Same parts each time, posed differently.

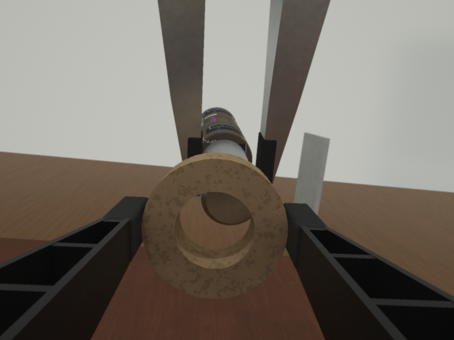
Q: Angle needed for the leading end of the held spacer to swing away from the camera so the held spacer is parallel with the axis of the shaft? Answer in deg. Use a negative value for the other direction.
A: -9
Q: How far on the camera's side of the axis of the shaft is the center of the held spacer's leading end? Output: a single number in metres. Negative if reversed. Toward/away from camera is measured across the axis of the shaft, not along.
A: 0.0011
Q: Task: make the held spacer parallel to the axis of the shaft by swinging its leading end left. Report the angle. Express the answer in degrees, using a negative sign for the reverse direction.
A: 2
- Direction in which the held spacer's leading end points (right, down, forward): [0.00, -0.14, 0.99]

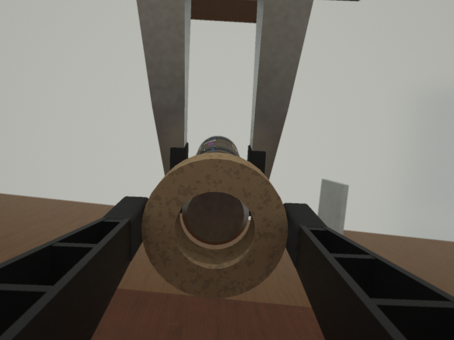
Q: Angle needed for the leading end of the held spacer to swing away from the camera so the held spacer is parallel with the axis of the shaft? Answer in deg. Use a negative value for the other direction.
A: 0
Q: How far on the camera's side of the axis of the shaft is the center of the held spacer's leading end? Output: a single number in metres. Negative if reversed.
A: 0.0000
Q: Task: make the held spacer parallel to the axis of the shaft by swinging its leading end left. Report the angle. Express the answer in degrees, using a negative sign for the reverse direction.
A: 0
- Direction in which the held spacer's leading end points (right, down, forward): [0.00, -0.14, 0.99]

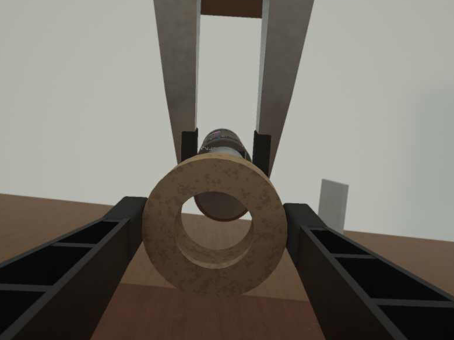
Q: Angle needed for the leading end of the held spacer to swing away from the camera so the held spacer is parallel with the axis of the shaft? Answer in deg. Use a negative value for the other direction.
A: 0
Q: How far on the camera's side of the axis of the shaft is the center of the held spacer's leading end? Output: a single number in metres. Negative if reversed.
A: -0.0057
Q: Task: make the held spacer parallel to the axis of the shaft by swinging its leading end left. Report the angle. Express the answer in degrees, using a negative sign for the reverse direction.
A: 3
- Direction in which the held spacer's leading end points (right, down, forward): [0.05, -0.13, 0.99]

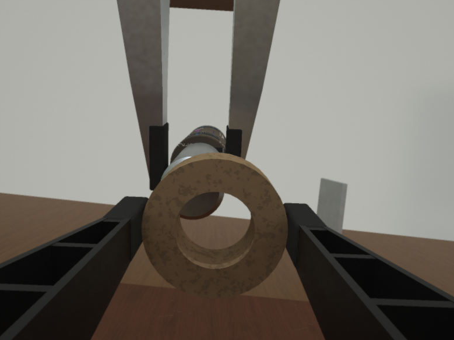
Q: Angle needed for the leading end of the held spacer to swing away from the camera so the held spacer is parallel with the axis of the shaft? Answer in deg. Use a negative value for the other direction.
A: 0
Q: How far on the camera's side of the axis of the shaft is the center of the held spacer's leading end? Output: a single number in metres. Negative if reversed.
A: -0.0065
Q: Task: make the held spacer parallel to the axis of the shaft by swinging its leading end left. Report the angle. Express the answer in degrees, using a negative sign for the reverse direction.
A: 0
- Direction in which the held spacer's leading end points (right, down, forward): [0.00, -0.14, 0.99]

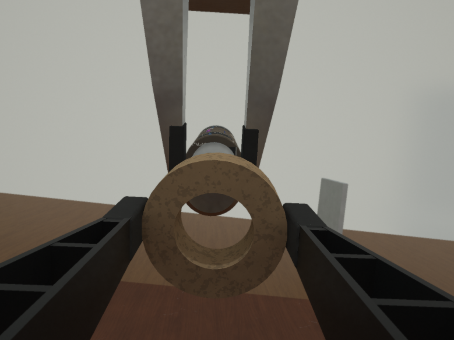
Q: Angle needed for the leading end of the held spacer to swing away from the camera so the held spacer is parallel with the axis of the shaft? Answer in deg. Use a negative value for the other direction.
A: 2
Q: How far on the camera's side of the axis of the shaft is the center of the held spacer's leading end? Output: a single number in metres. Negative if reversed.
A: -0.0077
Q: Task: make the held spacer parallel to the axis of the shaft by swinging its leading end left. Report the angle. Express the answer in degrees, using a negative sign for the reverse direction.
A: 3
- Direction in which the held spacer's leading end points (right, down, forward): [0.05, -0.17, 0.98]

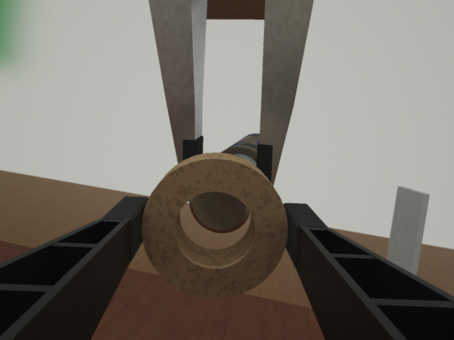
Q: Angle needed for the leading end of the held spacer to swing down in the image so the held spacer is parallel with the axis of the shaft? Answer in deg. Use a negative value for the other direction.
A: 0
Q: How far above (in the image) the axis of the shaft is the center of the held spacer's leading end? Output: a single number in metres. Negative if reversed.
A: -0.0022
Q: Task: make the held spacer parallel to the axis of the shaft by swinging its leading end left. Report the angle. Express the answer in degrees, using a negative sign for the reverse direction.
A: -12
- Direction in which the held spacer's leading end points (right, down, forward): [0.00, -0.14, 0.99]
